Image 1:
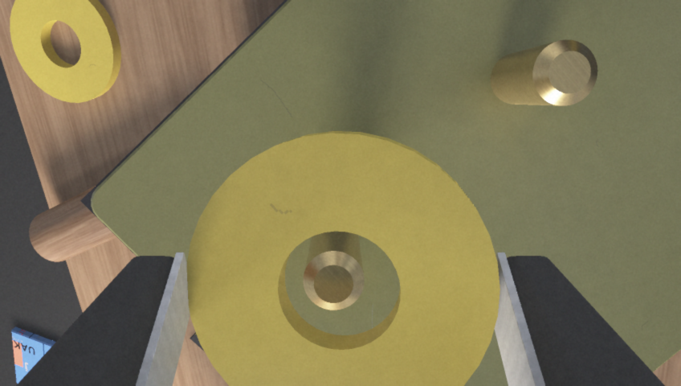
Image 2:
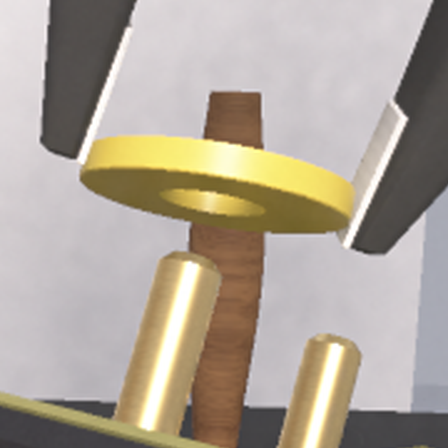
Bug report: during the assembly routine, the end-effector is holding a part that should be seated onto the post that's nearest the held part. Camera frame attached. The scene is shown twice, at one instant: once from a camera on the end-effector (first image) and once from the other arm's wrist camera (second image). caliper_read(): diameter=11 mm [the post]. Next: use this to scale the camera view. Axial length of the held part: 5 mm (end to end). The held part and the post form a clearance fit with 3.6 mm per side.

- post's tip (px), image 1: (333, 284)
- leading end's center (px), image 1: (342, 280)
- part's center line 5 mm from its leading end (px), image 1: (338, 290)
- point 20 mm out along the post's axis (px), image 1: (331, 328)
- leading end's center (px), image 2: (212, 203)
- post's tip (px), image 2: (193, 257)
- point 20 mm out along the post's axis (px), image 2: (224, 145)
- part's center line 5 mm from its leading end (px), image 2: (217, 174)
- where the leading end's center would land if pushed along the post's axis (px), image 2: (195, 262)
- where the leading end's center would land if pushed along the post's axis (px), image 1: (342, 261)
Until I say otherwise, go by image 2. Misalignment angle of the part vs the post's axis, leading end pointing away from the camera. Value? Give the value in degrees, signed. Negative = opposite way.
2
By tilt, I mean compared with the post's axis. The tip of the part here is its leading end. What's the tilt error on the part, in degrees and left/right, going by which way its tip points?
6° right
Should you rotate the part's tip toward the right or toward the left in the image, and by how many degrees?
Toward the left, 6°
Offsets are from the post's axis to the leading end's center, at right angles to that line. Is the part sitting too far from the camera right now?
Yes
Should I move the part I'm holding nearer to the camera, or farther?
I should move it nearer.
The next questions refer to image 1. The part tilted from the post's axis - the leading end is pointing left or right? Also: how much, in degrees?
right, 6°
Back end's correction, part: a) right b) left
a
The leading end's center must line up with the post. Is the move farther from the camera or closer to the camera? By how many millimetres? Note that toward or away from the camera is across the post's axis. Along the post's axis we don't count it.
farther, 4.2 mm
